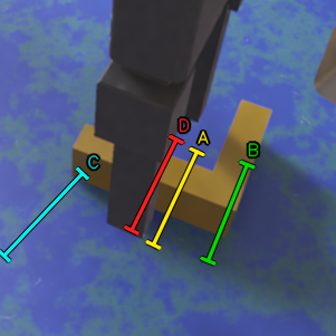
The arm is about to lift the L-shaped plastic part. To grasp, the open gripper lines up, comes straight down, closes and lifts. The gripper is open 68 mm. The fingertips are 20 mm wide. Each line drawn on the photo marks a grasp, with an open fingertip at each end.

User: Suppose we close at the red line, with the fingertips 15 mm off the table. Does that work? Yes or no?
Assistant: Yes
